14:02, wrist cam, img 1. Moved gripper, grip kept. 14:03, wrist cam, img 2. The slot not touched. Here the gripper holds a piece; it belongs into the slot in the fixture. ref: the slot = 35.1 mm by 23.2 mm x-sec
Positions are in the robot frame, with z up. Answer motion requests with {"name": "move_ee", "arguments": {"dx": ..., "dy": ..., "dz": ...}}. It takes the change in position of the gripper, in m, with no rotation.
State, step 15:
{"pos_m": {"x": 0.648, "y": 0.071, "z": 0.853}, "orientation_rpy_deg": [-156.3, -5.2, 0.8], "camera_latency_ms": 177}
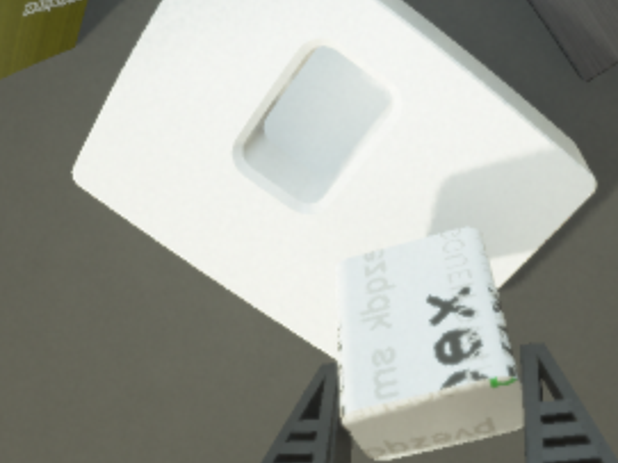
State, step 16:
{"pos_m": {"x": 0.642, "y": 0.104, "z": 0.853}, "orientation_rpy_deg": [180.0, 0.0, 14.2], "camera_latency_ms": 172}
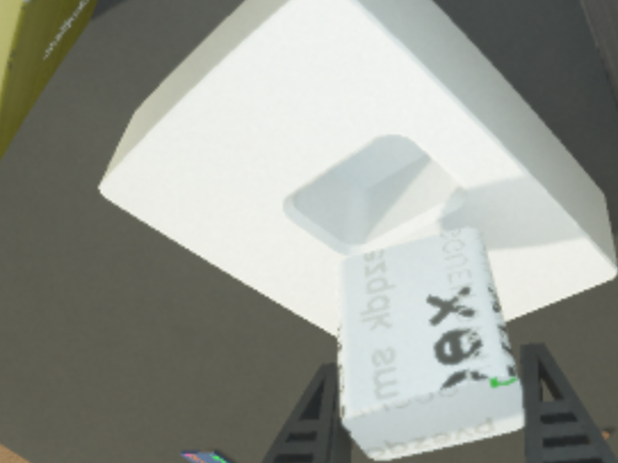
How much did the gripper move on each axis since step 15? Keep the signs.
{"x": -0.006, "y": 0.033, "z": 0.000}
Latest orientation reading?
[180.0, 0.0, 14.2]
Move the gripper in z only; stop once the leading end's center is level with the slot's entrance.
{"name": "move_ee", "arguments": {"dx": 0.000, "dy": 0.000, "dz": -0.011}}
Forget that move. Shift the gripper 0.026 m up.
{"name": "move_ee", "arguments": {"dx": 0.000, "dy": 0.000, "dz": 0.026}}
